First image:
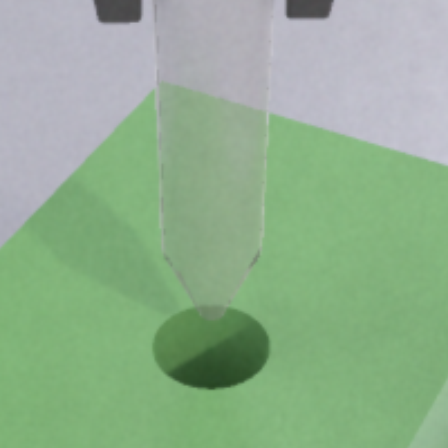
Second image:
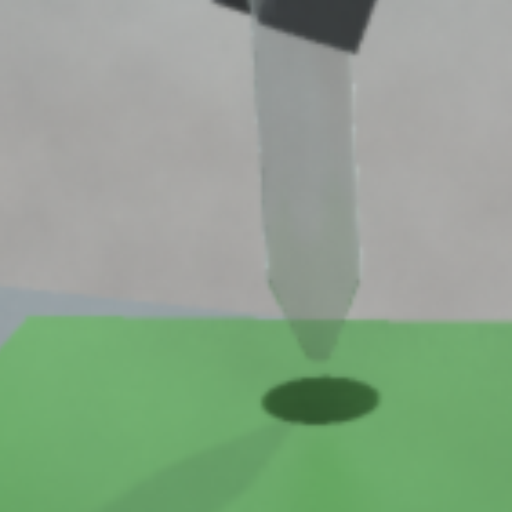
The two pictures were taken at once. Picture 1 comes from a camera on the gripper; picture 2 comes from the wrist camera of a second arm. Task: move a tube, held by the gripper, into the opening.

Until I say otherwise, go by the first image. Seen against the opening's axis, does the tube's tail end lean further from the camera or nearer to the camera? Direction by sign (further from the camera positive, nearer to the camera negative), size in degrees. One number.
0
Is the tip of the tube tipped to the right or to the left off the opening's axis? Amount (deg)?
0 degrees
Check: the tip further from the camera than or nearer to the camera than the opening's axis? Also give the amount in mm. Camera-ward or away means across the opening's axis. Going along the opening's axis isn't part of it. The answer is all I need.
0.0 mm
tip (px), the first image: x=211, y=312
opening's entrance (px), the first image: x=211, y=346
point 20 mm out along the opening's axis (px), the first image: x=211, y=224
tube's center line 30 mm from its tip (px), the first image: x=212, y=105
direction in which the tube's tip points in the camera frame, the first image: [0.04, 0.61, 0.79]
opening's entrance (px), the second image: x=320, y=399
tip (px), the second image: x=318, y=356
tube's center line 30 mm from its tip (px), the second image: x=306, y=132
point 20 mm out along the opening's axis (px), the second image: x=312, y=254
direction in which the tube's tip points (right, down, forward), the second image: [0.08, 0.96, 0.28]
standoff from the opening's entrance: 6.0 mm
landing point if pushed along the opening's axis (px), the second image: x=320, y=399
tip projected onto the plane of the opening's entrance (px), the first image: x=211, y=346
